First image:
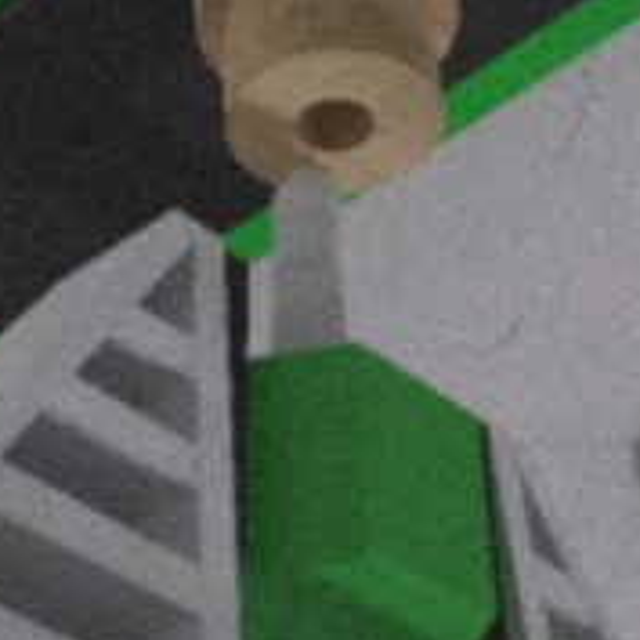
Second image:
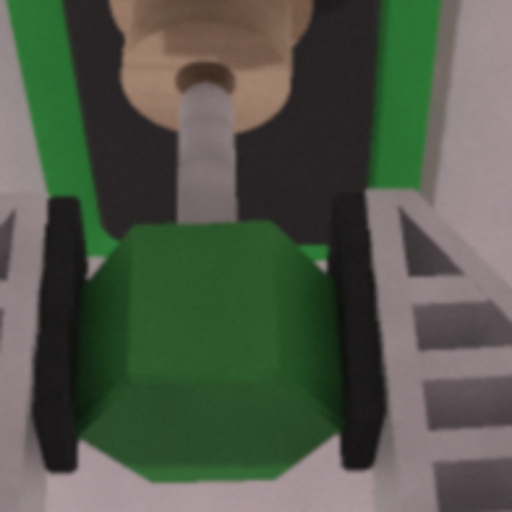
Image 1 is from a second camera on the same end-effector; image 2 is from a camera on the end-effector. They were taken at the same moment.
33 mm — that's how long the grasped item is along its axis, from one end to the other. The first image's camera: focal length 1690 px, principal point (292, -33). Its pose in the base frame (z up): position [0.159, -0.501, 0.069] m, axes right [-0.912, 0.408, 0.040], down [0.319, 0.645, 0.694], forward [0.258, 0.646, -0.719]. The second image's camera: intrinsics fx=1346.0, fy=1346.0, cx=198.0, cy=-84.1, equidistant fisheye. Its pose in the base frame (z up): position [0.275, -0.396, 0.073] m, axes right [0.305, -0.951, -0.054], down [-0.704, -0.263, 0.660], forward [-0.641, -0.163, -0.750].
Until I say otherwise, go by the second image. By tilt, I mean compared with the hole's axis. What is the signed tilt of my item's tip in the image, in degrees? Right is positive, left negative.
-3°
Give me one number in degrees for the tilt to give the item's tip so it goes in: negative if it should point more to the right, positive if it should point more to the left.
-3°
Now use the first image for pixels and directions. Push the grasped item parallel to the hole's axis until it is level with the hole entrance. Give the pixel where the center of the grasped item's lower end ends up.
(304, 142)
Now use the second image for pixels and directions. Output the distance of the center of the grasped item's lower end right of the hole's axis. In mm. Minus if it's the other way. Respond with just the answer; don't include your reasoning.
0.0
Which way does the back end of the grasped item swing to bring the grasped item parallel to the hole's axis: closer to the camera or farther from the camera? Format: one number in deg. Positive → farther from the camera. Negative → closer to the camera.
0
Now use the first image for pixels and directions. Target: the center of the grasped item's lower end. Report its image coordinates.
(307, 179)
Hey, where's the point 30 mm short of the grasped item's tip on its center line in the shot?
(312, 601)
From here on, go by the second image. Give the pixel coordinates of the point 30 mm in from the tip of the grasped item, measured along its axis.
(208, 403)
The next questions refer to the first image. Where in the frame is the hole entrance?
(335, 125)
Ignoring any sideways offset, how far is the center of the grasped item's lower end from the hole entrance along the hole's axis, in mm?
3.2 mm
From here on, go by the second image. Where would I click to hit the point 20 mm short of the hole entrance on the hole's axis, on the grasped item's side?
(192, 271)
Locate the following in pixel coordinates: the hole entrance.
(205, 82)
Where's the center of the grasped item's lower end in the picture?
(205, 89)
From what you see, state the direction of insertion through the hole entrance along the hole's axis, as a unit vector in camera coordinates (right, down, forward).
[0.05, -0.66, 0.75]
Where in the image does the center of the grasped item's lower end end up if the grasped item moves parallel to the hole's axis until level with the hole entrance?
(207, 62)
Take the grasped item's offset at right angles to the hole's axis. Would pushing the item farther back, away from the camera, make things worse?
No
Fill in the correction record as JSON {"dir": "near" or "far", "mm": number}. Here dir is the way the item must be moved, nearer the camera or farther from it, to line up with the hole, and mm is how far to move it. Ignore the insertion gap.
{"dir": "far", "mm": 2.6}
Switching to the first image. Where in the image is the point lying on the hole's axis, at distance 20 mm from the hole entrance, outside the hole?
(354, 383)
